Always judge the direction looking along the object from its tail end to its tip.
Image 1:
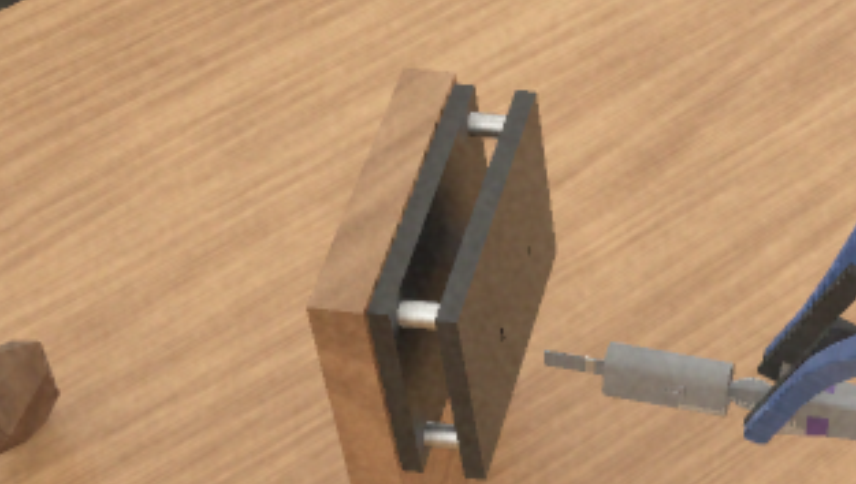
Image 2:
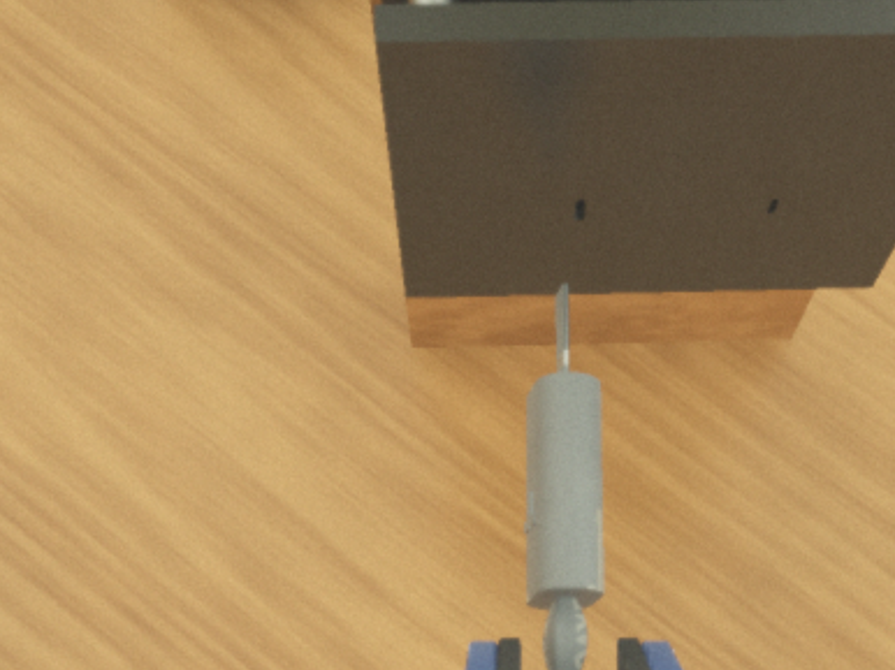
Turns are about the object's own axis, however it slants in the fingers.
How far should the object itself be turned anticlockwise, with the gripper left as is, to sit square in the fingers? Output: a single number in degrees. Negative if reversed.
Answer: +13
